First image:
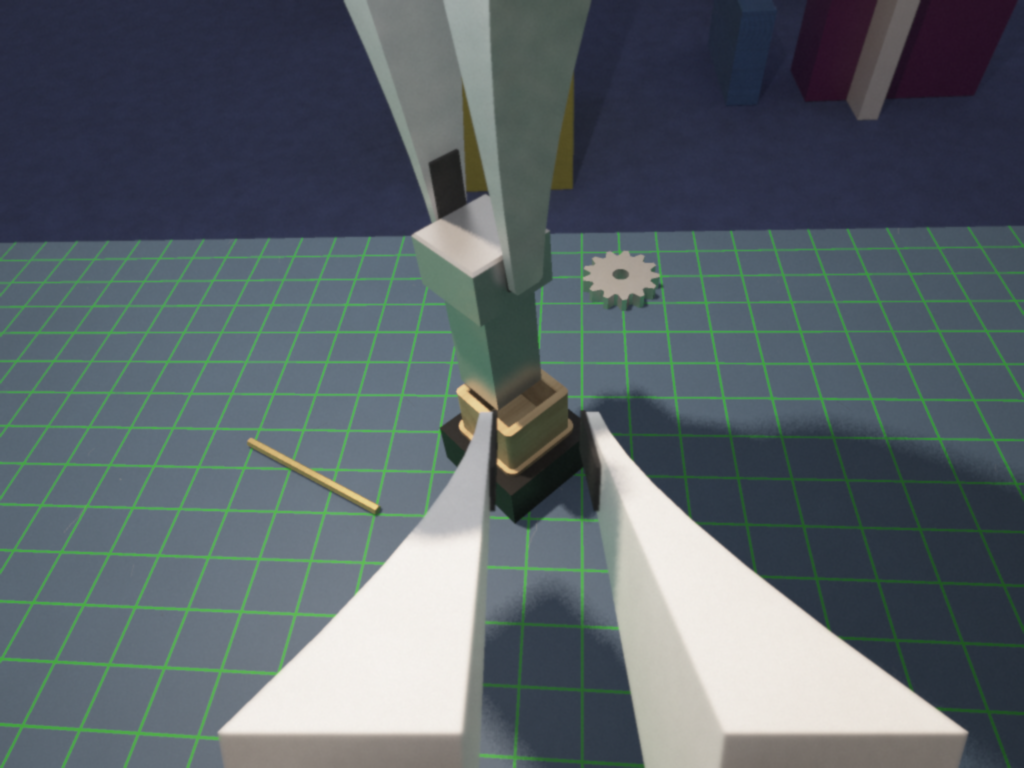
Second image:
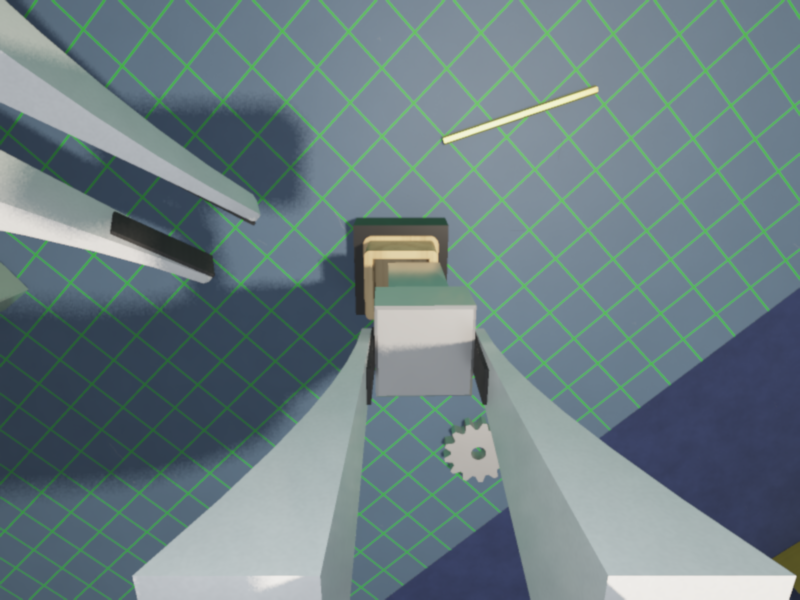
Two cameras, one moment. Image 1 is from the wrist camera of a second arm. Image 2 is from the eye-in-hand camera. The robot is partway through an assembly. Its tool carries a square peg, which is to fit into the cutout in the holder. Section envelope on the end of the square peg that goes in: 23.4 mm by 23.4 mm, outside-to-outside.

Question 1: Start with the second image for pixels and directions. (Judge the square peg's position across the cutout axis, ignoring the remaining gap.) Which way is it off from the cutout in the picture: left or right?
Right
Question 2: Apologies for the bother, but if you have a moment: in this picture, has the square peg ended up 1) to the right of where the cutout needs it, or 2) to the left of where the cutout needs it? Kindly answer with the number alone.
1
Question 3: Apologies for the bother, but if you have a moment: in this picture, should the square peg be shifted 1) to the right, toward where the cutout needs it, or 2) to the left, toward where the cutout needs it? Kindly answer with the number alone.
2
